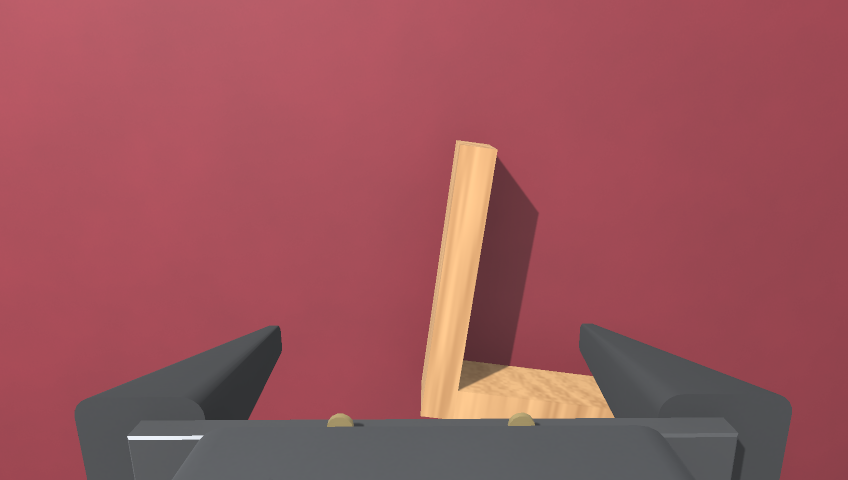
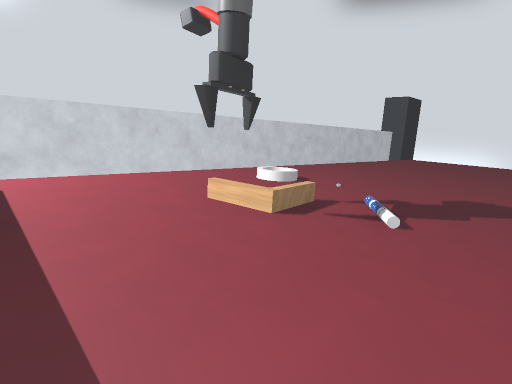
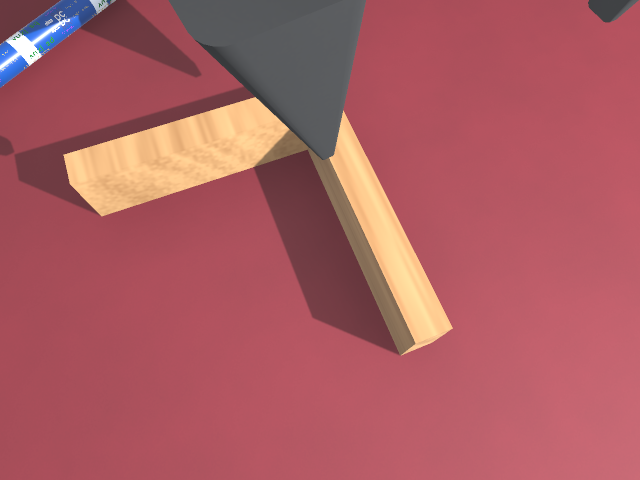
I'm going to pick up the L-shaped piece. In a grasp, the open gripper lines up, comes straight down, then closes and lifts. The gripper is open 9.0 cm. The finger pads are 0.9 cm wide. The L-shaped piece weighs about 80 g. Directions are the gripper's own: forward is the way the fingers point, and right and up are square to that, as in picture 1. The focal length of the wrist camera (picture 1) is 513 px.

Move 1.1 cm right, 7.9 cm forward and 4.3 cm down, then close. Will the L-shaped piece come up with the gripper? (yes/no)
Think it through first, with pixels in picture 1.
Open fingertips: [358, 348] and [549, 347]
Their height above the table: 3.7 cm
Way in: clear.
Between the pads: nothing. They close 0.4 cm short of it.
Answer: no
